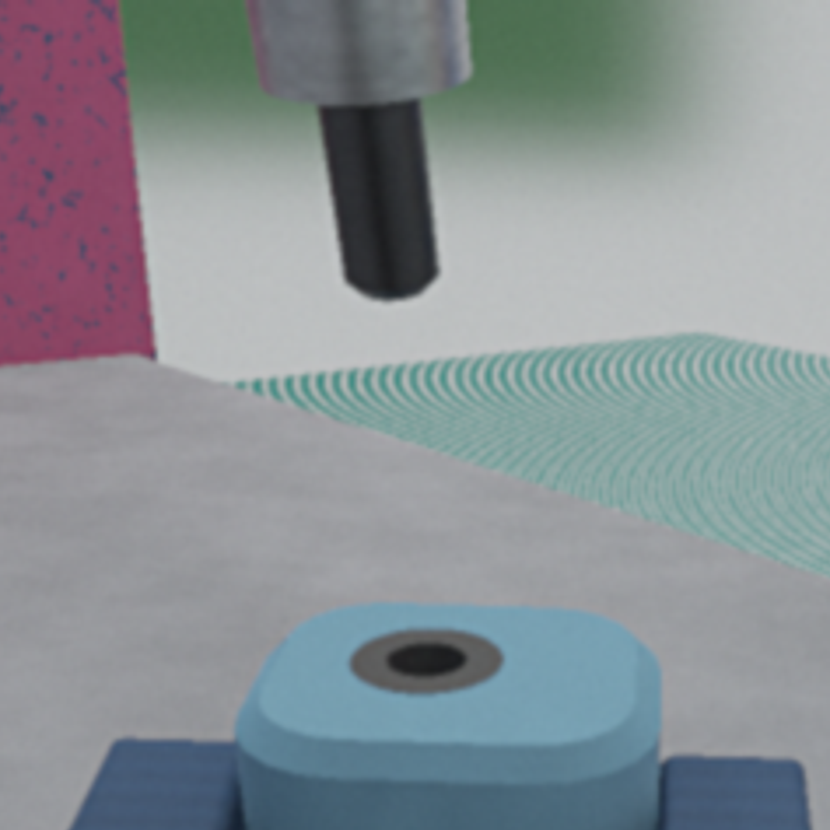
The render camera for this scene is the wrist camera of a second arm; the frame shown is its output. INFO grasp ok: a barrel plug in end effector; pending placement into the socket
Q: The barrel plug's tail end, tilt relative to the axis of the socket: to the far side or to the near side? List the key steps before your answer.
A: If it were straight, the barrel plug would be seen about 78° from end-on
It's seen about 71° from end-on
Its tail end leans 78 - 71 = 7° to the near side, so its tip points to the far side
Final answer: near side

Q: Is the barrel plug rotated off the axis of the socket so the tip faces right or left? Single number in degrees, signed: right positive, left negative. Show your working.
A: Tip at (393, 289)
10 mm back along its center line: (368, 97)
If it were straight, that would be at (382, 92)
The difference has a component of 13.5 px left
At about 19.25 px/mm, that's 13.5 / 19.25 = 0.7 mm
Its tail end leans asin(0.7 / 10) = 4° that way, so its tip points right
Final answer: 4

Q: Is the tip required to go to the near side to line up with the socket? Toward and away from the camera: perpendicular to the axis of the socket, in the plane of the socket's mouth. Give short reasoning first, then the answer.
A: Tip at (393, 289), socket at (426, 660)
Gap along the axis ≈ 26.5 mm
Pushed straight in, it lands at (418, 707)
Its miss has a component of 47.0 px to the near side
Scale that way ≈ 6.5 px/mm
Offset = 47.0 / 6.5 = 7.2 mm
Final answer: no

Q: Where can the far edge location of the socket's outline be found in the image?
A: (425, 643)

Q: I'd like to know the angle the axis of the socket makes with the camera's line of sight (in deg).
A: 65 degrees
